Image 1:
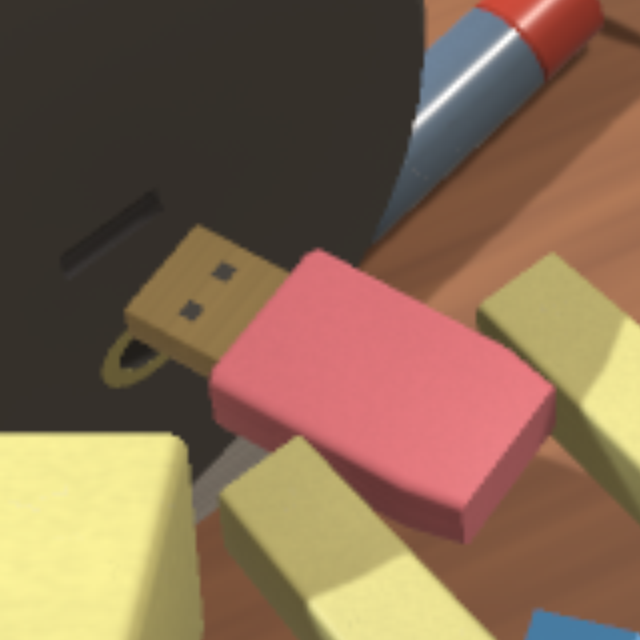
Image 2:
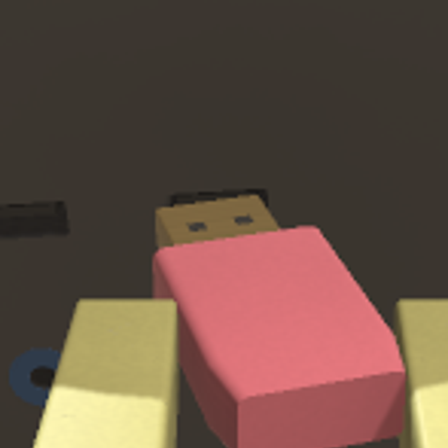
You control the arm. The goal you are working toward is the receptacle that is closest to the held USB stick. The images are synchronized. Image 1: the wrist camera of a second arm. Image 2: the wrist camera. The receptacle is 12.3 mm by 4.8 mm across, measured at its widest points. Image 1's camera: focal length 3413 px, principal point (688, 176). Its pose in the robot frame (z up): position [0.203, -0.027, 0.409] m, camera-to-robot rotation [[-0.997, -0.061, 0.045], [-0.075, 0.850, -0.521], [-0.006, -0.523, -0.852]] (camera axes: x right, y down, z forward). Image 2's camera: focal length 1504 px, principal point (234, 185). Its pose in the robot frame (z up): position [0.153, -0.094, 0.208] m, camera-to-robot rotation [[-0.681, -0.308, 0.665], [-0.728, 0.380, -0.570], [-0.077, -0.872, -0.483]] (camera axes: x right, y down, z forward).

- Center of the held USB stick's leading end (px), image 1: (162, 278)
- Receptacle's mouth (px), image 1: (112, 233)
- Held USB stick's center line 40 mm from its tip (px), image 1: (509, 465)
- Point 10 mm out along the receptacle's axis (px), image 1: (173, 298)
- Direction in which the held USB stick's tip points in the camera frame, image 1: [-0.86, -0.43, 0.29]
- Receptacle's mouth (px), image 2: (217, 208)
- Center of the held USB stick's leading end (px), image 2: (207, 218)
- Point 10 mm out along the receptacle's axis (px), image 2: (216, 252)
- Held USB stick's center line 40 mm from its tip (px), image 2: (322, 416)
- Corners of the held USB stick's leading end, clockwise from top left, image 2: (154, 207), (257, 193), (258, 228), (156, 243)
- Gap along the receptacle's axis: 10.0 mm
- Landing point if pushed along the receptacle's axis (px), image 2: (209, 176)
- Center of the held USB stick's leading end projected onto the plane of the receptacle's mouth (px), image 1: (99, 213)
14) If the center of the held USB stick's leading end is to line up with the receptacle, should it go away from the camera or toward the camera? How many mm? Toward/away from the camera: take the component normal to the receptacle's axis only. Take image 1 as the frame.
Away, 4.6 mm
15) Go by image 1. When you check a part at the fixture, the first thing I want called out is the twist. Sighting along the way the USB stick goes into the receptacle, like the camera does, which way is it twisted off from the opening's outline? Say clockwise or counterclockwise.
clockwise
